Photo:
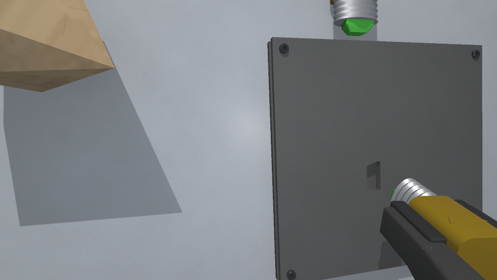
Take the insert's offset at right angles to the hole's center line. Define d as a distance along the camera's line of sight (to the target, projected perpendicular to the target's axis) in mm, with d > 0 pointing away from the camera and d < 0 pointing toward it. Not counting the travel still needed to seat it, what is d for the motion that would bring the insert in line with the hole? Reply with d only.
4.0
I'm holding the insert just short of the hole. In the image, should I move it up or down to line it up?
up
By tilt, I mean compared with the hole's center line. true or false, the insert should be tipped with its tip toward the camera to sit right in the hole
true
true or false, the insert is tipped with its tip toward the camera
false
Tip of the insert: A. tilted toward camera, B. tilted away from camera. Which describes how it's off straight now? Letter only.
B
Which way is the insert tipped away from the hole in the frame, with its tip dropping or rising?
rising
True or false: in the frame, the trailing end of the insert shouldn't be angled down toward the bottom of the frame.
True
